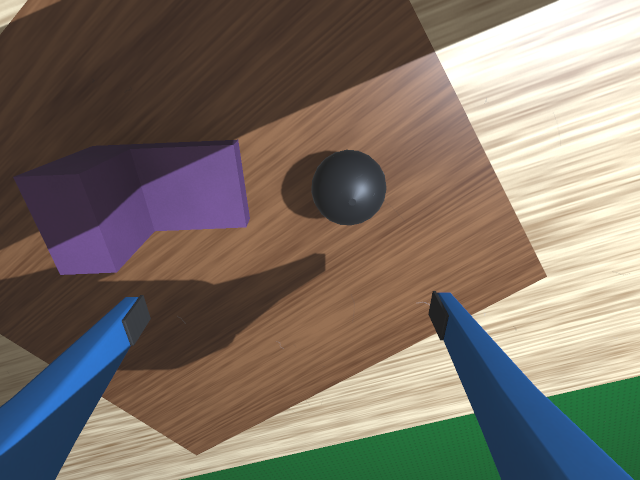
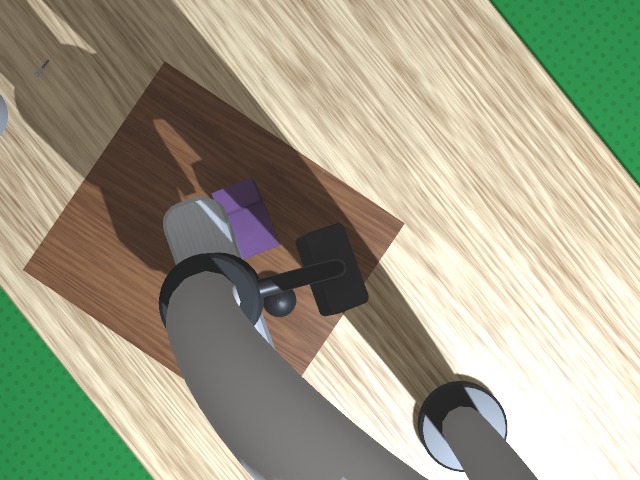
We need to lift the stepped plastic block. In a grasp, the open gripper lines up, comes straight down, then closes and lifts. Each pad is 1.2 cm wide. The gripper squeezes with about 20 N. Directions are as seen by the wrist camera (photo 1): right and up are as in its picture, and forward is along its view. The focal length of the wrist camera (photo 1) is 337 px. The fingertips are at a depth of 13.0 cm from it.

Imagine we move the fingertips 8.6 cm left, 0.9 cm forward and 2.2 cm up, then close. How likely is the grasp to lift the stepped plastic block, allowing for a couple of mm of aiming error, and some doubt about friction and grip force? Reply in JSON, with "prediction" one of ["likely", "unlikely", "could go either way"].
{"prediction": "likely"}

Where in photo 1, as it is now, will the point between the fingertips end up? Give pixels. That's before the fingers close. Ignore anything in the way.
(83, 248)

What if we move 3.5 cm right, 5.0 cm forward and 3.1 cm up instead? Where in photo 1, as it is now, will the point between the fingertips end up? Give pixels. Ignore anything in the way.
(363, 229)

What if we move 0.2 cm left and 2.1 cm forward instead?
(289, 295)

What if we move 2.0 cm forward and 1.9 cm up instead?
(293, 254)

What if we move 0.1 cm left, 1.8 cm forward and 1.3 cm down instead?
(291, 325)

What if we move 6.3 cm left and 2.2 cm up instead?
(127, 247)

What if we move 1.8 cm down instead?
(289, 350)

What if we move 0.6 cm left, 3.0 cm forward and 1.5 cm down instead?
(283, 323)

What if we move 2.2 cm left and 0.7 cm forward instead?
(237, 301)
